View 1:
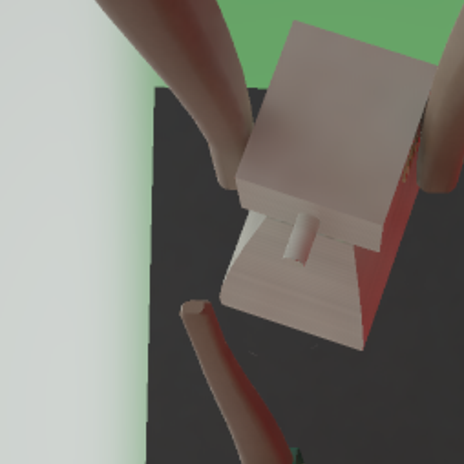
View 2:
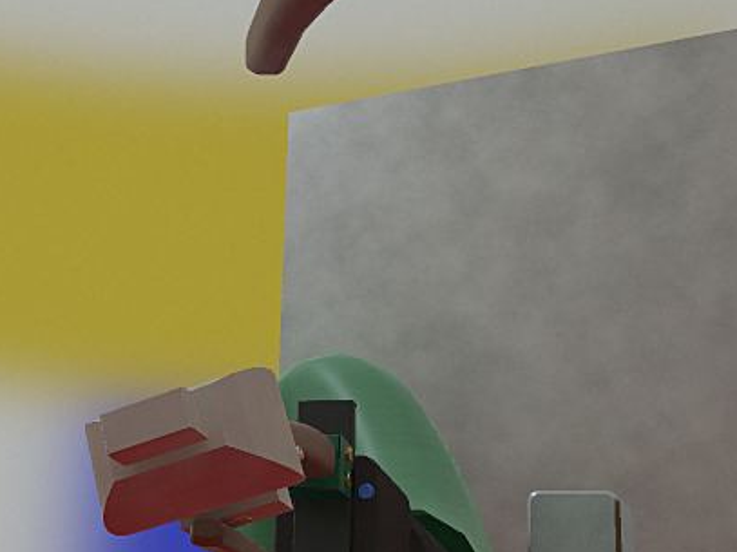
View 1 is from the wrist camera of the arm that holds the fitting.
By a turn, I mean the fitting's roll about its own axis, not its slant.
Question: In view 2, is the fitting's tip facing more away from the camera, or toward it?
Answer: toward
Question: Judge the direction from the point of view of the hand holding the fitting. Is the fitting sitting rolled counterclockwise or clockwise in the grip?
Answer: clockwise
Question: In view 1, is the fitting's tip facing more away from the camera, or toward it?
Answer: away
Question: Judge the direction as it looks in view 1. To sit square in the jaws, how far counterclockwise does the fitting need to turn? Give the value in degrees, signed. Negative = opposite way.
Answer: 18
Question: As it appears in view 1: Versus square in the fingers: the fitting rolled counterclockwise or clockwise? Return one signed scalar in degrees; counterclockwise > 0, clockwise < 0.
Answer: -18
